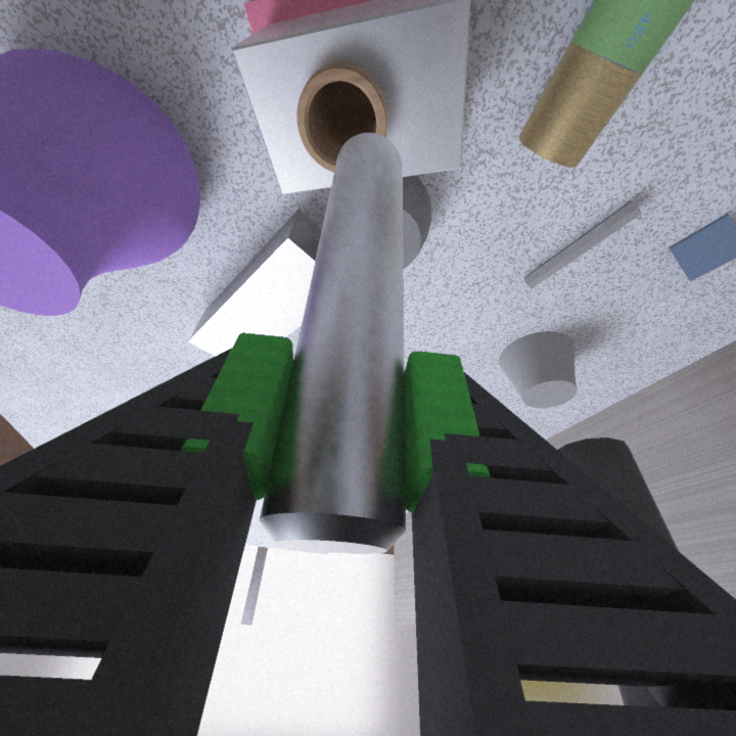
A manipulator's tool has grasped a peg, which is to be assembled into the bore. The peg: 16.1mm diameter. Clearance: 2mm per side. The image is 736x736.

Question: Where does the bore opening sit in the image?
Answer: (341, 126)
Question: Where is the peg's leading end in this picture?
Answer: (369, 166)
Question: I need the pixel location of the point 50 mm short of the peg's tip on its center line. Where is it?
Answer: (354, 316)
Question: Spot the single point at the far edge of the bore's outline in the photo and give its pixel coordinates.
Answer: (336, 162)
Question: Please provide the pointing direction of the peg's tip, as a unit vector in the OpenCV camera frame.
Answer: [0.05, -0.83, 0.56]
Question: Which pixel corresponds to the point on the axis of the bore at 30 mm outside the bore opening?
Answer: (330, 169)
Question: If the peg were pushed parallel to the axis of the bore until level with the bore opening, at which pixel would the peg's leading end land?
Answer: (373, 131)
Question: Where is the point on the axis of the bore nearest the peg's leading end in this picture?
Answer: (332, 160)
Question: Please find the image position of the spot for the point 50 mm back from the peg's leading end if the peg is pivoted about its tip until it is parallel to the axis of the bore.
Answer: (355, 299)
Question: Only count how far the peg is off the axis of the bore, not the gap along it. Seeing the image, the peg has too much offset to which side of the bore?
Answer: The right
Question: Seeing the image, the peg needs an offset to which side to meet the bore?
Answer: The left
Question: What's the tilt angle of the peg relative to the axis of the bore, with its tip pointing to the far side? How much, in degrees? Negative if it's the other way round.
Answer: -4
